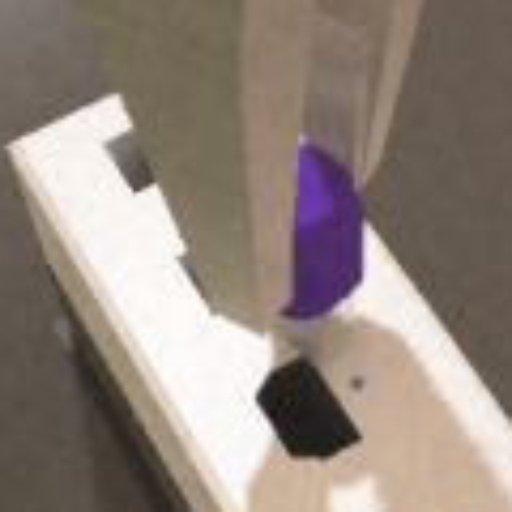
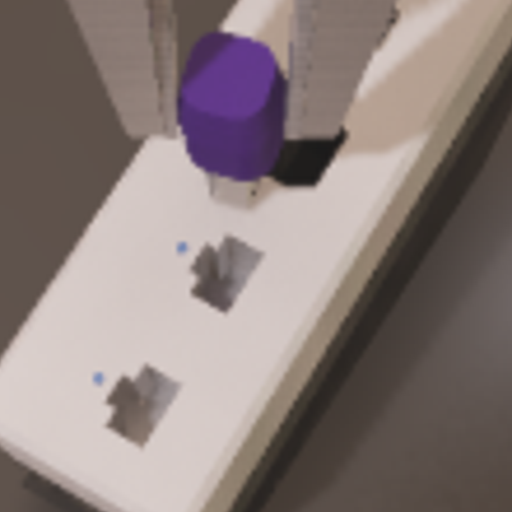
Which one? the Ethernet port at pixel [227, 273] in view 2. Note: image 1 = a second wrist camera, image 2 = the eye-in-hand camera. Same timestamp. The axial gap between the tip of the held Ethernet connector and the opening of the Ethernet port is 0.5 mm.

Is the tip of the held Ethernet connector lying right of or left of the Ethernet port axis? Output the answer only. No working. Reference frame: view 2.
right
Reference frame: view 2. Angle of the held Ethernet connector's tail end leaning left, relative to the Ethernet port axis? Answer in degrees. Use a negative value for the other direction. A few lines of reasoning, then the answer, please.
Leading end at [241, 175]
30 mm back along its center line: [230, 87]
If it were straight, that would be at [237, 77]
The difference has a component of 7.6 px left
At about 7.16 px/mm, that's 7.6 / 7.16 = 1.1 mm
Its tail end leans asin(1.1 / 30) = 2° that way, so its leading end points right
So: 2
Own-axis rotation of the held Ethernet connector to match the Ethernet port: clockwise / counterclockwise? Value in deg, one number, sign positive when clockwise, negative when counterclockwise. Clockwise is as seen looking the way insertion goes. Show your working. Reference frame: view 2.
Across its leading end, its midline runs from [216, 168] to [266, 182]
Matched to the Ethernet port, that would run from [218, 163] to [263, 187]
So it's rolled about 13° counterclockwise
So: 13
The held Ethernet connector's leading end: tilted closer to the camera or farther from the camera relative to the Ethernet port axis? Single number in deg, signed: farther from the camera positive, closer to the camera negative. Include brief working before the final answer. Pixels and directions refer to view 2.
If it were straight, the held Ethernet connector would be seen about 26° from end-on
It's seen about 23° from end-on
Its tail end leans 26 - 23 = 3° closer to the camera, so its leading end points farther from the camera
So: 3
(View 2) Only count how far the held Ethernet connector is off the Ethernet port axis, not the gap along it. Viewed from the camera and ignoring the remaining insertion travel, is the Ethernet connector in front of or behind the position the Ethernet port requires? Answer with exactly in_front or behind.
behind
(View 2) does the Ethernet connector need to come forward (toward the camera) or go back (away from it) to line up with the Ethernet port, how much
forward, 17.0 mm
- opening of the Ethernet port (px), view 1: [215, 276]
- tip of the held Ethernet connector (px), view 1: [309, 333]
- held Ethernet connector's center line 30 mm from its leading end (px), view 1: [298, 202]
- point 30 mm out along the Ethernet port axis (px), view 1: [196, 152]
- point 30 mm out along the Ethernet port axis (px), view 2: [220, 193]
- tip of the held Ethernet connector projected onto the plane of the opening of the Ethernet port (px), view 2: [241, 176]
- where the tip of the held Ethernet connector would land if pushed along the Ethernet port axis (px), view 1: [310, 335]
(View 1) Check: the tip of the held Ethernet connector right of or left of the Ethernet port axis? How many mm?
right, 12.7 mm
